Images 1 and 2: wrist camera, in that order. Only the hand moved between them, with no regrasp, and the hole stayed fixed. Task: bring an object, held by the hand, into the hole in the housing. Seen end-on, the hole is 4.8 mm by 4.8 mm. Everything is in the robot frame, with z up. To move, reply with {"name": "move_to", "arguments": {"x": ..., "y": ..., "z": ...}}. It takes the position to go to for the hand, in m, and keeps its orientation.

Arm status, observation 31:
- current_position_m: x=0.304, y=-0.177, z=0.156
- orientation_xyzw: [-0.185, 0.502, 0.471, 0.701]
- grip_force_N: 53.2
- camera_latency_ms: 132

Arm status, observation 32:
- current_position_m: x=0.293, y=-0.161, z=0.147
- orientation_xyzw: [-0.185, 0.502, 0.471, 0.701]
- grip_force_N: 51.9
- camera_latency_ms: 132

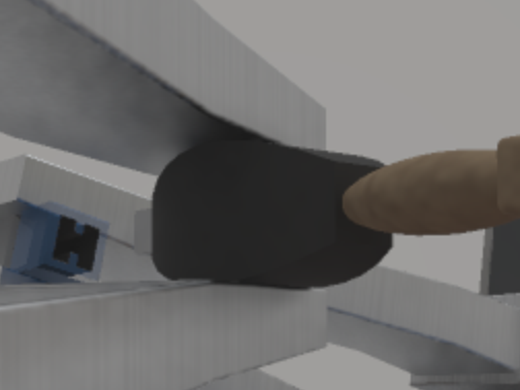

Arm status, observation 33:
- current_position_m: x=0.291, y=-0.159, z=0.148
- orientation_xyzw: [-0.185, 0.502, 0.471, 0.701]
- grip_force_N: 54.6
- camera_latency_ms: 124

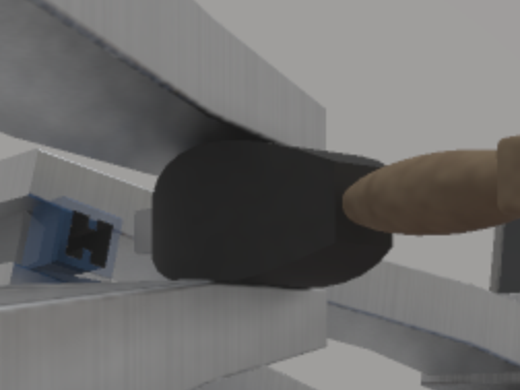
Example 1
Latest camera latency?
124 ms
